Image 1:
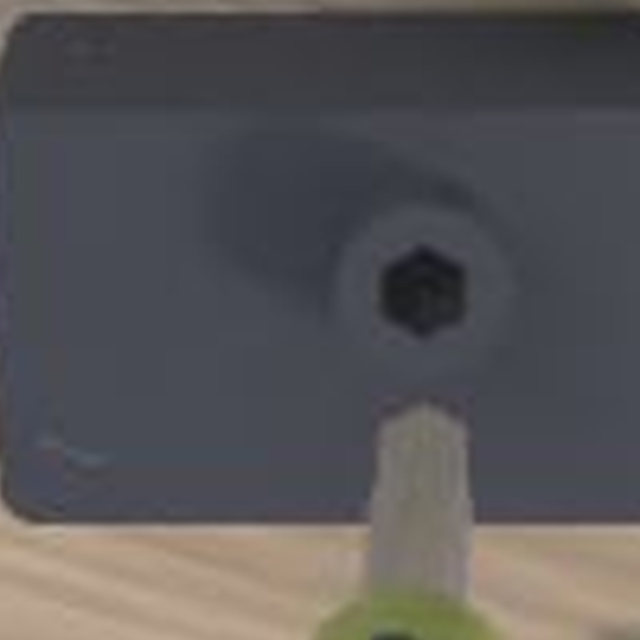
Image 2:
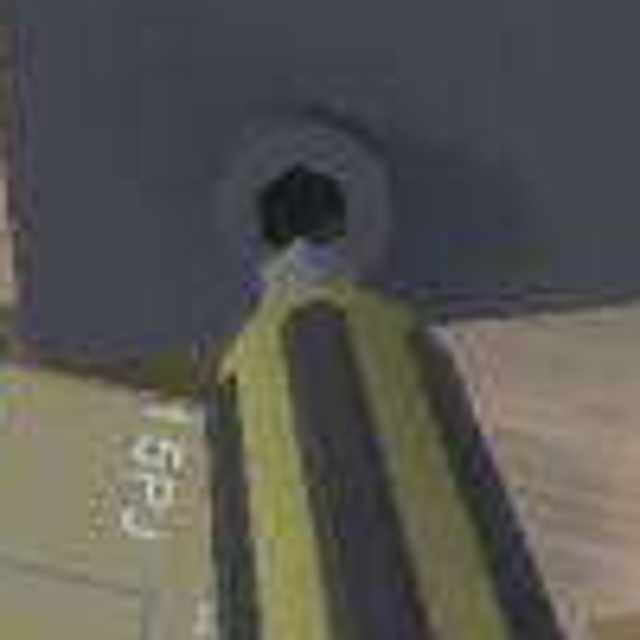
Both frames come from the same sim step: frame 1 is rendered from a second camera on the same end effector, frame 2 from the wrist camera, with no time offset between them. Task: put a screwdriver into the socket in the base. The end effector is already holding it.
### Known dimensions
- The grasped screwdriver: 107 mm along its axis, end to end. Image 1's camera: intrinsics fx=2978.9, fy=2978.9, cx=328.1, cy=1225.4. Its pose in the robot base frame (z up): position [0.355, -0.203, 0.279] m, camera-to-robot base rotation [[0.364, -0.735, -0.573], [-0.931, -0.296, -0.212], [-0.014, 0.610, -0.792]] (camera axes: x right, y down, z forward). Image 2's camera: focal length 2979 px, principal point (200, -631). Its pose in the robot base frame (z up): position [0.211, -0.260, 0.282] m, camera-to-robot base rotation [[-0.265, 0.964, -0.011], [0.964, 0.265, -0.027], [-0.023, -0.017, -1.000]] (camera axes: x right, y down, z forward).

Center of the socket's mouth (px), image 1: (423, 293)
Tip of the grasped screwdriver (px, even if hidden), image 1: (424, 447)
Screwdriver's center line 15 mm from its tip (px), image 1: (417, 545)
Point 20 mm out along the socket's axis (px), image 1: (425, 386)
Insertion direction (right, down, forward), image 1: [0.01, -0.61, 0.79]
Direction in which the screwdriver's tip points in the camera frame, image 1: [0.06, -0.66, 0.75]
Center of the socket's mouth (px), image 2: (302, 213)
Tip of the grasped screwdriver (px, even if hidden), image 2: (307, 288)
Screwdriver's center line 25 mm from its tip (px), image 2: (325, 371)
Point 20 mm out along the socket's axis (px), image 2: (306, 283)
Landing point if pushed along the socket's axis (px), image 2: (302, 191)
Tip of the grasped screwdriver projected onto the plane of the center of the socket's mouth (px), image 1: (420, 314)
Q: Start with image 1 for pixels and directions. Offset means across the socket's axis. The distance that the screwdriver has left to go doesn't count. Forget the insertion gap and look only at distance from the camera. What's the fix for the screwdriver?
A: Move it toward the camera.
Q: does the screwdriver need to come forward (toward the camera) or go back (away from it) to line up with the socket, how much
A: forward, 1.8 mm
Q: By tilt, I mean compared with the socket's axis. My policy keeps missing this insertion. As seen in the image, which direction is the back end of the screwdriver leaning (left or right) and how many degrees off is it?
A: Left, 3 degrees
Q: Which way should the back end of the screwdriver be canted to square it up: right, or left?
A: It should be canted right.
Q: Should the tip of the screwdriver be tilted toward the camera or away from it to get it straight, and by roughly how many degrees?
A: Away from the camera, 4°
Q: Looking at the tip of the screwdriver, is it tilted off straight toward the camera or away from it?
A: Toward
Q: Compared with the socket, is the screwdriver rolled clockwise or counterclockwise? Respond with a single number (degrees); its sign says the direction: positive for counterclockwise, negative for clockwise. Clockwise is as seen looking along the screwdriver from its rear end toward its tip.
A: 0
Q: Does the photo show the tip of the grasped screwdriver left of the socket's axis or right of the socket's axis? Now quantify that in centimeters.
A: 0.03 cm left
